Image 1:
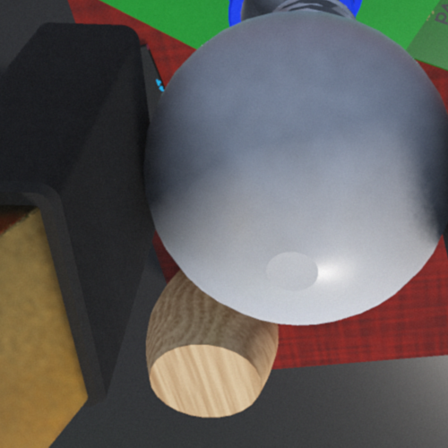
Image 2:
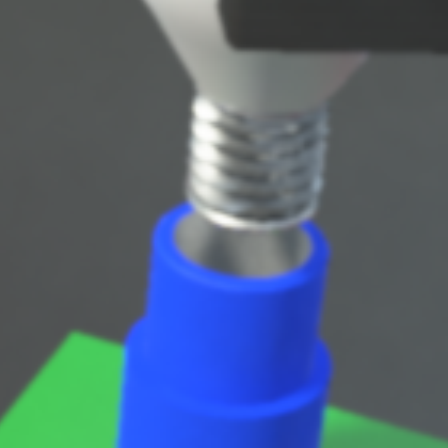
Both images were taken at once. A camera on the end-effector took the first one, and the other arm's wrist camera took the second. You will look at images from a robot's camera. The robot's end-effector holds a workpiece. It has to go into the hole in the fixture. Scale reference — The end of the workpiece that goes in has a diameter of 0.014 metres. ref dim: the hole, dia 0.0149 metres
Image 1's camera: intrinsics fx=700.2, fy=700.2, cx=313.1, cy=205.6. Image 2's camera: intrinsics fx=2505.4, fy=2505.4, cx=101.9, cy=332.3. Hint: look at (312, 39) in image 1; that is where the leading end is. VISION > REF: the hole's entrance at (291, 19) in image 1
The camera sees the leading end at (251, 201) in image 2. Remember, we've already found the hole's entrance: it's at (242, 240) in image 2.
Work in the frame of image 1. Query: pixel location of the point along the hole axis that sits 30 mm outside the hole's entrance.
(281, 122)
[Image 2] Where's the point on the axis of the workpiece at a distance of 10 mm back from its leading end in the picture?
(260, 116)
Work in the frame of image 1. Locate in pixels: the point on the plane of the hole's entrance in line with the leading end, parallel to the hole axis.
(313, 21)
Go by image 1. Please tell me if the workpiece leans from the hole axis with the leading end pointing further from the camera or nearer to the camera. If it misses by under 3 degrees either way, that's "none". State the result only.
none
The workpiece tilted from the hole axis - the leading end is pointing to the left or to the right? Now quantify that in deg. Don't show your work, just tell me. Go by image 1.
1.2 degrees right
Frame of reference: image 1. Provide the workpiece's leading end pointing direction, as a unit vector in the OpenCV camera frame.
[0.03, -0.60, 0.80]
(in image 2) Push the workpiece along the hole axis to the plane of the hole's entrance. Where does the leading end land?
(245, 256)
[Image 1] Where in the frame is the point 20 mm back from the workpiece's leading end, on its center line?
(306, 110)
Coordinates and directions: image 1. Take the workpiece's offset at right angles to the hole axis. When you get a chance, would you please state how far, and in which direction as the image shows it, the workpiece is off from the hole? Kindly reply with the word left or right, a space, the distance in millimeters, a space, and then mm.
right 3.1 mm
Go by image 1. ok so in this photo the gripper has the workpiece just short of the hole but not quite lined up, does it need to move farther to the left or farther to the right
farther to the left
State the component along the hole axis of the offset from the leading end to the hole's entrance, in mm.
6.7
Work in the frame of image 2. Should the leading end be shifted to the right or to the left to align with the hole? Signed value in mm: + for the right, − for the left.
-0.5
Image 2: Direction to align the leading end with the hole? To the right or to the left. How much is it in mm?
0.5 mm left
